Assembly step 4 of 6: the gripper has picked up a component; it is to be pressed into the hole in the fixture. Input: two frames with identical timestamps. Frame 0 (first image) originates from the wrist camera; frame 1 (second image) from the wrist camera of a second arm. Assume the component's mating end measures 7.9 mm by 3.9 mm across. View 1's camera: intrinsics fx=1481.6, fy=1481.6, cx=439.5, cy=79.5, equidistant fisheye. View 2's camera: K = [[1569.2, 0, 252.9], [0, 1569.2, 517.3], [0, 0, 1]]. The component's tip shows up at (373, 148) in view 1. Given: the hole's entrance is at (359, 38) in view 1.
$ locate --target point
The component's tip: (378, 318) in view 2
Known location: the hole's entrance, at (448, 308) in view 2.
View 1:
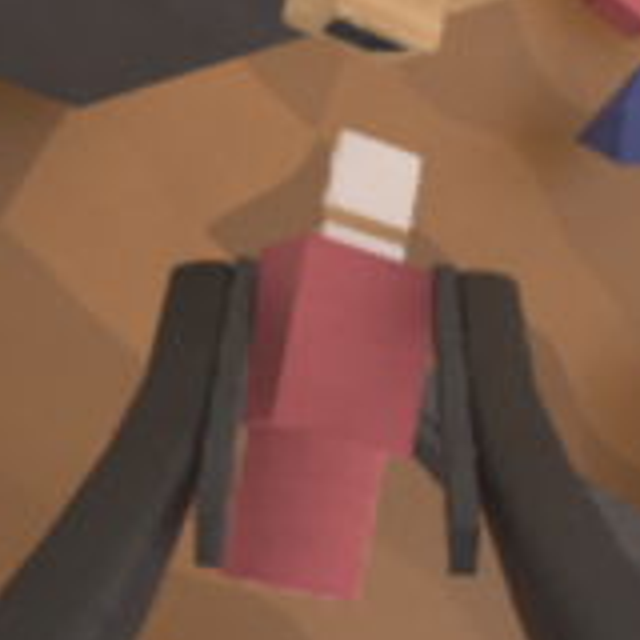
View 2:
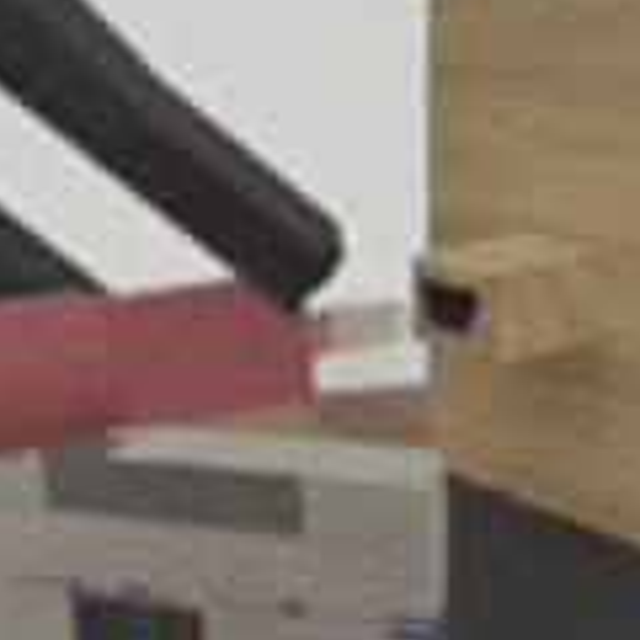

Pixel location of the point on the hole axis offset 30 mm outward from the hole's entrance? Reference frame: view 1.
(301, 373)
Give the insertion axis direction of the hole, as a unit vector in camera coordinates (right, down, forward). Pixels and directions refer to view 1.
[0.15, -0.93, 0.33]
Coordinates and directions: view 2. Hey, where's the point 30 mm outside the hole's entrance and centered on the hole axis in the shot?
(145, 367)
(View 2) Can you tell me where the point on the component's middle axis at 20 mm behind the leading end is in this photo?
(160, 353)
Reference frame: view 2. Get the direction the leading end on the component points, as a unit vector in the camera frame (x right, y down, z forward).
[0.87, -0.19, 0.46]
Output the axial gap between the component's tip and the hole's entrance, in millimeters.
9.6
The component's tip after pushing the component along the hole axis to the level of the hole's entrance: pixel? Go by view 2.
(468, 301)
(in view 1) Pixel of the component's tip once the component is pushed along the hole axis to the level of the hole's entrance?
(390, 46)
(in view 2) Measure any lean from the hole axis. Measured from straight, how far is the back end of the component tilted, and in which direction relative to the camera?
2°, away from the camera
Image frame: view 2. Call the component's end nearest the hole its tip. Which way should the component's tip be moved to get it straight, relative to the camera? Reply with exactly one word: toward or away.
away
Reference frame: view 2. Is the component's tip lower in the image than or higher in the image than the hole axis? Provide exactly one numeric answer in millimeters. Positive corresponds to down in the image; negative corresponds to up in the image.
-0.3
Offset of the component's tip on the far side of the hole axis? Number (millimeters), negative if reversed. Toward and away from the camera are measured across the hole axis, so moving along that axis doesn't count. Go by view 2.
-2.9
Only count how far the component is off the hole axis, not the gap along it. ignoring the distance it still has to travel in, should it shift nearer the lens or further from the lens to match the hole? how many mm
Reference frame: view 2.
further from the lens, 2.9 mm
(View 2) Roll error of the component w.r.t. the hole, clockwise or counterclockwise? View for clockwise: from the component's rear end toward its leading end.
counterclockwise
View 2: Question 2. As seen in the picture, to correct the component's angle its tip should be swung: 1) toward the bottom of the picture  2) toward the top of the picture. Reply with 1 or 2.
2
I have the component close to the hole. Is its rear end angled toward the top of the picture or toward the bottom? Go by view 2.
Top
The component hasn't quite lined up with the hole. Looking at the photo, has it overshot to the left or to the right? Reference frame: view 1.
It has overshot to the right.
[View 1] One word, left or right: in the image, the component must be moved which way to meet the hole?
left
